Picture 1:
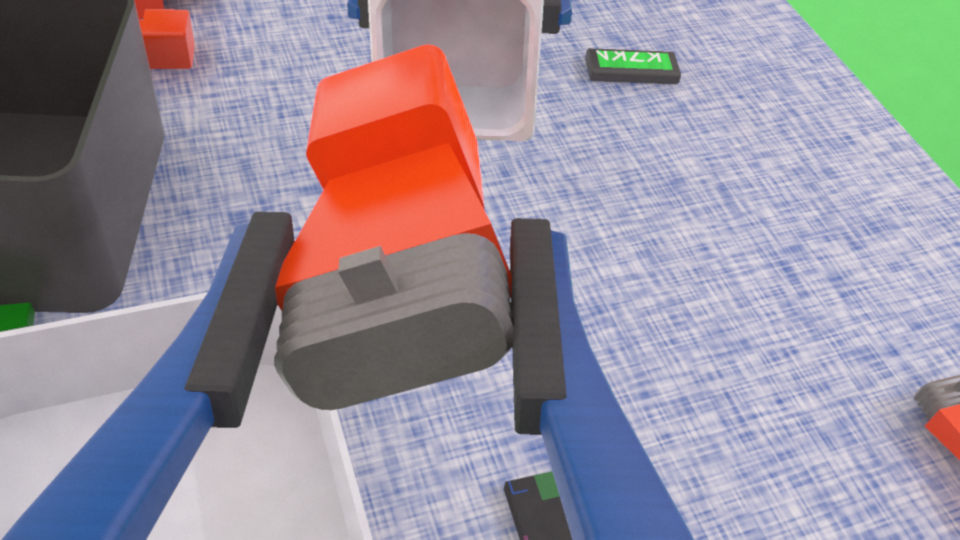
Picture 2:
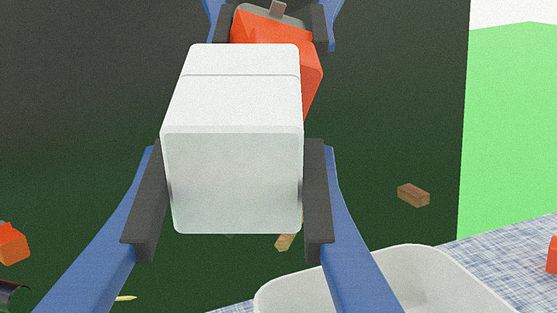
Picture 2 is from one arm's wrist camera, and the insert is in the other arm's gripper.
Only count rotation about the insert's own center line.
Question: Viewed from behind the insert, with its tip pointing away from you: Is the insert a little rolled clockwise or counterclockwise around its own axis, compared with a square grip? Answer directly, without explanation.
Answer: counterclockwise
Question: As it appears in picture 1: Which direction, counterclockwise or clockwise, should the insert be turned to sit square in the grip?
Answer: clockwise
